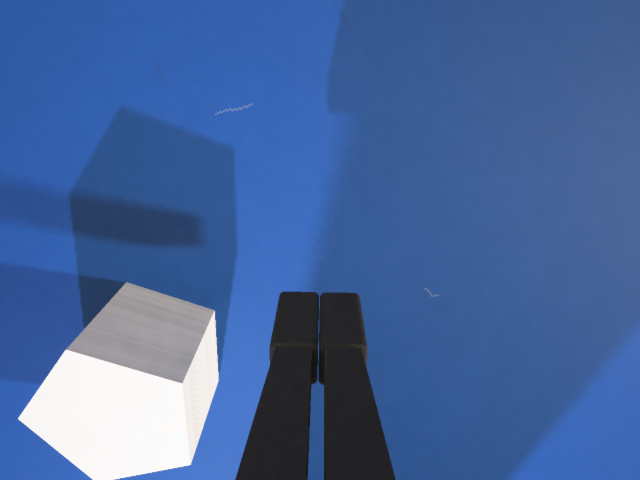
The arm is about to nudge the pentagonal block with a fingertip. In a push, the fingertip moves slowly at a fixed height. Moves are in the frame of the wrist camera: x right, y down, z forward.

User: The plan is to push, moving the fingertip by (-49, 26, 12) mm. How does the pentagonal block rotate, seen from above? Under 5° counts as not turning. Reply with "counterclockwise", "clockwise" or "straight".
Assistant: straight

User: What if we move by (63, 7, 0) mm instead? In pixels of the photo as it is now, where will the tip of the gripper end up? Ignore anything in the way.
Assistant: (561, 336)

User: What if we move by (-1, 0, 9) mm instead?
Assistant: (315, 304)

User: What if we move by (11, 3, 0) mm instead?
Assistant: (360, 321)

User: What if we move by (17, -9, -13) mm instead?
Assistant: (393, 281)

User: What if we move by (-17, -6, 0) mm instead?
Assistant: (252, 288)

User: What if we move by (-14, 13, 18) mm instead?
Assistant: (273, 343)
